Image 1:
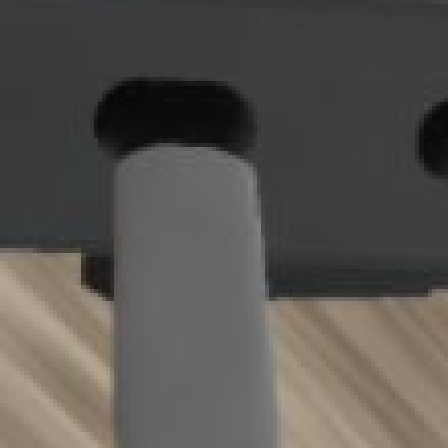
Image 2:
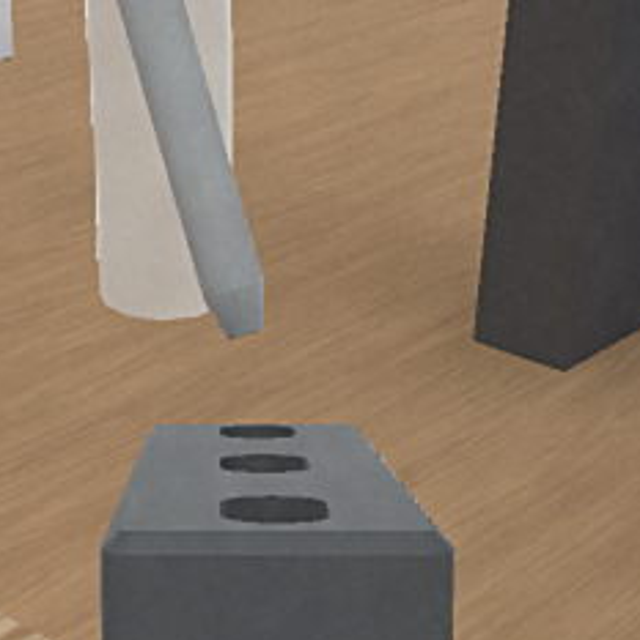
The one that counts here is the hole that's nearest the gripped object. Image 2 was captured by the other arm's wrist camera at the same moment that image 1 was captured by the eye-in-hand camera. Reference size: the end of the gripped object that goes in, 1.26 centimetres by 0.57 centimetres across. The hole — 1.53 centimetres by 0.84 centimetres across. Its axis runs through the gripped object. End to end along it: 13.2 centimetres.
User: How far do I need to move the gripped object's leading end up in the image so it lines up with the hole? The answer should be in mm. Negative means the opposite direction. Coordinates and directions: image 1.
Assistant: 1.8
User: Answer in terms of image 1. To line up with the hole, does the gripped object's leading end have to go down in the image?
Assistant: no
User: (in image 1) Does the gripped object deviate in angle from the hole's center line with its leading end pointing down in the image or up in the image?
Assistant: up
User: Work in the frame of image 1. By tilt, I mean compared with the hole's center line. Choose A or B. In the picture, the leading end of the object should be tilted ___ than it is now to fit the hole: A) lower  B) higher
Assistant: A
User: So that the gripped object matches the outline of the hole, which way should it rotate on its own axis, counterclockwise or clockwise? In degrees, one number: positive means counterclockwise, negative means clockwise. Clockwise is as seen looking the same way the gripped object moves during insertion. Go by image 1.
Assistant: -1
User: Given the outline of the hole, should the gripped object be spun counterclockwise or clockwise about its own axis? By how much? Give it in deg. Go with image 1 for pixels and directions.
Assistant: 1° clockwise
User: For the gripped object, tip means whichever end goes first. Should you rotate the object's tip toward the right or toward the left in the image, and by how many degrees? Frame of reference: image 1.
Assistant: Toward the left, 4°
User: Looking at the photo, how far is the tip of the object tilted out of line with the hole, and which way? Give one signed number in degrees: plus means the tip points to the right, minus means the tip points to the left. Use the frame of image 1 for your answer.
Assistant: 4°
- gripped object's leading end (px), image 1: [184, 163]
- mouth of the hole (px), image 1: [174, 125]
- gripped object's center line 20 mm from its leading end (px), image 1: [188, 264]
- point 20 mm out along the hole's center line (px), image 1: [196, 156]
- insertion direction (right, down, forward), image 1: [-0.07, -0.28, 0.96]
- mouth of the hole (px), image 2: [264, 463]
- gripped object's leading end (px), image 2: [245, 334]
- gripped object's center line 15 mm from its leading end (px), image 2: [199, 175]
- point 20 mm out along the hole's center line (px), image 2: [265, 246]
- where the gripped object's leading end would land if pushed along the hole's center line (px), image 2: [245, 463]
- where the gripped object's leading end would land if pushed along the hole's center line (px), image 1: [171, 144]
